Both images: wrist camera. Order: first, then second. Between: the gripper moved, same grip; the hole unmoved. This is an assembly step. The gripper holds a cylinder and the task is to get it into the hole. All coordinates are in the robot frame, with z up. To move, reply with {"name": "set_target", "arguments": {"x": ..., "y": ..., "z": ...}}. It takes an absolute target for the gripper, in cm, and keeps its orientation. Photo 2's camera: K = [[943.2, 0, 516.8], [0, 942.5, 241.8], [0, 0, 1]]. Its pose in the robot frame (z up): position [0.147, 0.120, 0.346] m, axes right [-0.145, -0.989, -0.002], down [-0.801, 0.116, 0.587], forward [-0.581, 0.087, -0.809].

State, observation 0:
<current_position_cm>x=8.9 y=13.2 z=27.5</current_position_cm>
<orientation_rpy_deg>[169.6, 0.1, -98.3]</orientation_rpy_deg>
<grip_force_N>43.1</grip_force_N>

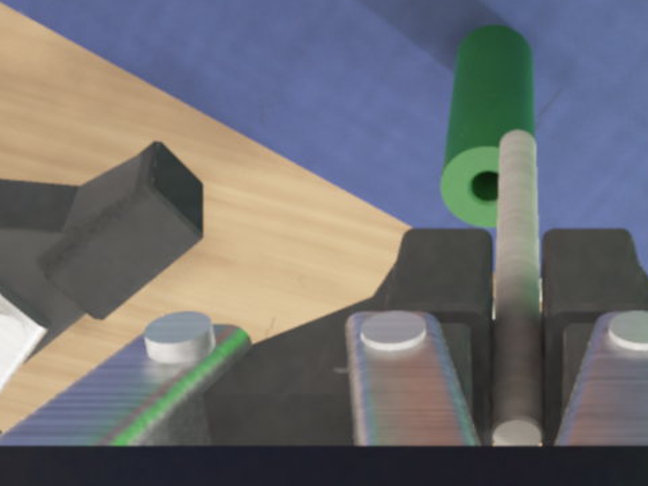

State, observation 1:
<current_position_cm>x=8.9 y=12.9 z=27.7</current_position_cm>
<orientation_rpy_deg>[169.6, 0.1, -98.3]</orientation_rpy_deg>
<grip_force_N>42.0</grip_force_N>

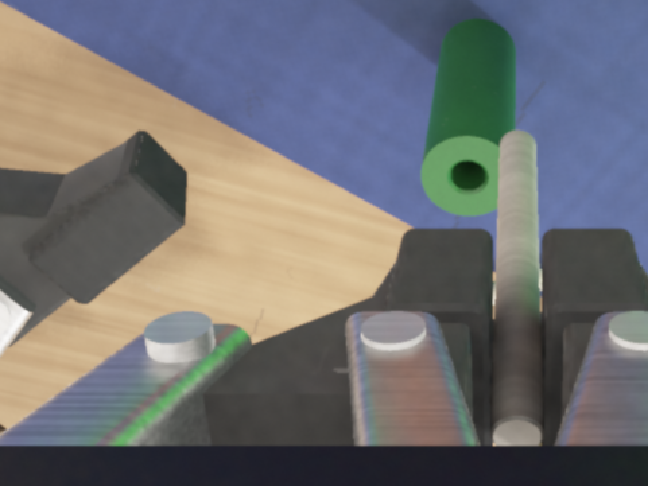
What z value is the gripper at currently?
27.7
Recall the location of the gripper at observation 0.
x=8.9 y=13.2 z=27.5
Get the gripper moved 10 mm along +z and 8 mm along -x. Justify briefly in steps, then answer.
Now at x=8.9 y=12.9 z=27.7
Move by x=-0.8 y=0.0 z=1.0
x: 8.9 - 0.8 = 8.1
y: 12.9 + 0.0 = 12.9
z: 27.7 + 1.0 = 28.7
Answer: {"name": "set_target", "arguments": {"x": 8.1, "y": 12.9, "z": 28.7}}
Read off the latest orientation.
[169.6, 0.1, -98.3]
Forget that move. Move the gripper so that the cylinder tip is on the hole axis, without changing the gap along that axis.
{"name": "set_target", "arguments": {"x": 8.3, "y": 13.7, "z": 27.7}}
